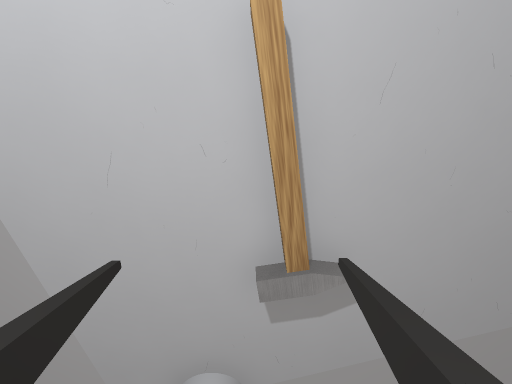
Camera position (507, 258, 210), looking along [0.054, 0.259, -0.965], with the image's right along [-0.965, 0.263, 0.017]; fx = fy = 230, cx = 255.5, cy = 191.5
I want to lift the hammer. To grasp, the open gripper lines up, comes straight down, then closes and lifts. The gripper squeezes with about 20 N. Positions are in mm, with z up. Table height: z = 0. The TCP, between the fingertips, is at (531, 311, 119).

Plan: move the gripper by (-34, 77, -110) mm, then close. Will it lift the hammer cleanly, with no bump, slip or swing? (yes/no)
yes

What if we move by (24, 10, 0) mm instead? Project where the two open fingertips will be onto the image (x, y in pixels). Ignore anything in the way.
(81, 293) and (292, 290)

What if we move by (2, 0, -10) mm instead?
(128, 253) and (327, 251)

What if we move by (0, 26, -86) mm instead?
(190, 231) and (306, 230)

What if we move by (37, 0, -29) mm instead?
(88, 251) and (257, 249)

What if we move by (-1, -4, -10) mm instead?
(131, 244) and (332, 242)

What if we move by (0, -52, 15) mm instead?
(28, 152) and (327, 151)

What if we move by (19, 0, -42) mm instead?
(129, 233) and (284, 231)

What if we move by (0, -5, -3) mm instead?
(119, 251) and (334, 249)
